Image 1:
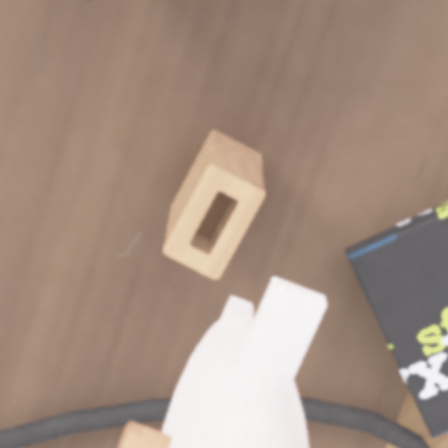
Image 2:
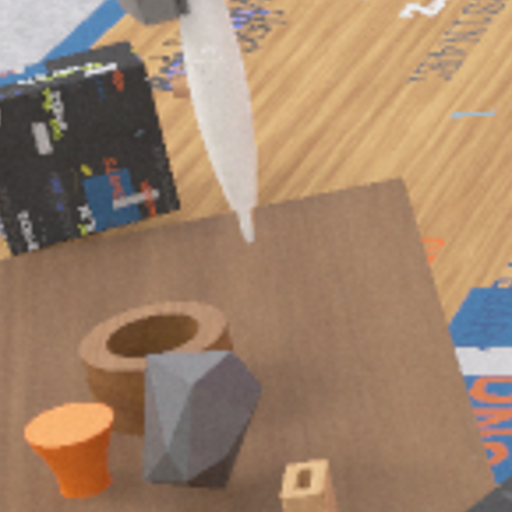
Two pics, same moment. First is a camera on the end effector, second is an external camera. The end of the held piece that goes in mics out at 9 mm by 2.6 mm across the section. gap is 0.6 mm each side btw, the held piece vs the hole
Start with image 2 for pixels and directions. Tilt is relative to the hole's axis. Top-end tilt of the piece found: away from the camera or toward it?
The top end is tilted 1.8° toward the camera.
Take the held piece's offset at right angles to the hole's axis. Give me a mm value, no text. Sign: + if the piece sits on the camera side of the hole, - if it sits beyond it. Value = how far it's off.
-5.3
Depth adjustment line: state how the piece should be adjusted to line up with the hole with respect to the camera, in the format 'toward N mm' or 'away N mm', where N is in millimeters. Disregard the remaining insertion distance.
toward 5.3 mm
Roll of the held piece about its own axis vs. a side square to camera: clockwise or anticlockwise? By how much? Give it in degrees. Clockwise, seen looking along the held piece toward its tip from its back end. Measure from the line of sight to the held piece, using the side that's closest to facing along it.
Hard to tell from this view: somewhere between 29.0° clockwise and 14.0° anticlockwise. I'd look again from closer, or from another side.
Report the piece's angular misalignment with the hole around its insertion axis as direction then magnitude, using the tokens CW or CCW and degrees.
CCW 6.0
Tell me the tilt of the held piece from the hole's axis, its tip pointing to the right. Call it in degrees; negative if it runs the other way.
-1.2
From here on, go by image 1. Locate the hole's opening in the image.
(213, 223)
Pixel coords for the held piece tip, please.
(226, 322)
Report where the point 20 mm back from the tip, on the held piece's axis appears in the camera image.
(227, 393)
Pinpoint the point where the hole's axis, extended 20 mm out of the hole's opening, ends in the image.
(211, 258)
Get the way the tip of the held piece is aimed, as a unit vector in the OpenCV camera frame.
[-0.01, -0.37, 0.93]
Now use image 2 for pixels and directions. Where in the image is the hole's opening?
(304, 478)
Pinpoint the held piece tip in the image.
(250, 237)
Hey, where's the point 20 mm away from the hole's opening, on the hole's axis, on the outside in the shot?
(287, 407)
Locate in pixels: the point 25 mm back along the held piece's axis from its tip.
(230, 140)
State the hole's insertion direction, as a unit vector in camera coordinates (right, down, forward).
[0.14, 0.86, 0.50]
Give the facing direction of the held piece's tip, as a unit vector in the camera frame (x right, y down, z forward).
[0.11, 0.85, 0.52]
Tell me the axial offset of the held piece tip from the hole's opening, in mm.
63.1
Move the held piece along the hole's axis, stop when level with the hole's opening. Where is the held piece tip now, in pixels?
(305, 468)
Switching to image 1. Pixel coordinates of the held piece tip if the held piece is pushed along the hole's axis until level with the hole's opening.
(228, 193)
